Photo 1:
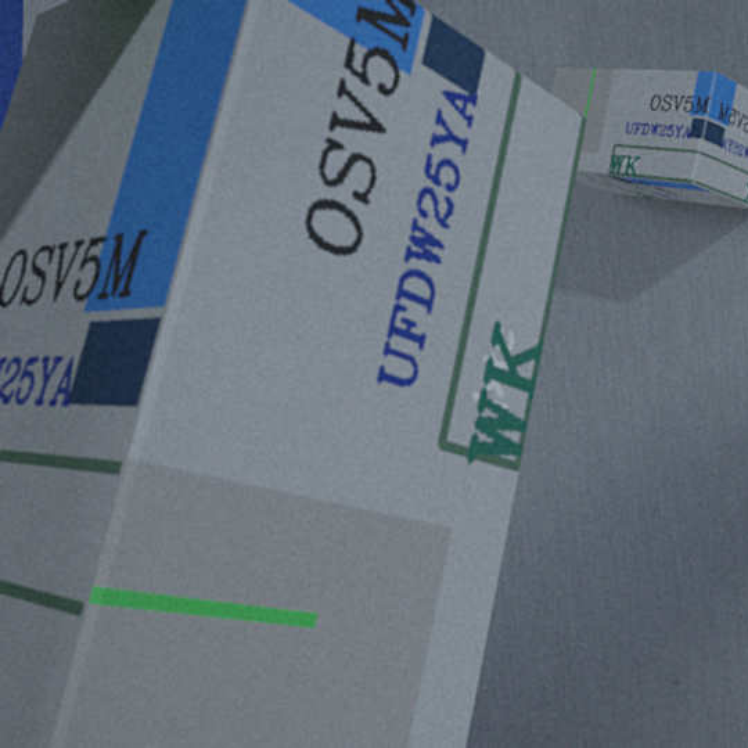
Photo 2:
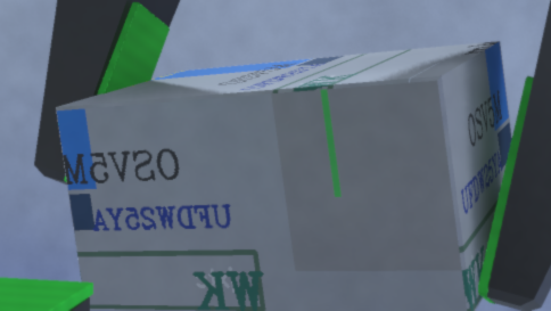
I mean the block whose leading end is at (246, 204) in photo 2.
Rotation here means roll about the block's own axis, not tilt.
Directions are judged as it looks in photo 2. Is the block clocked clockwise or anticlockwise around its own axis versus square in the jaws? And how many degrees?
15 deg anticlockwise
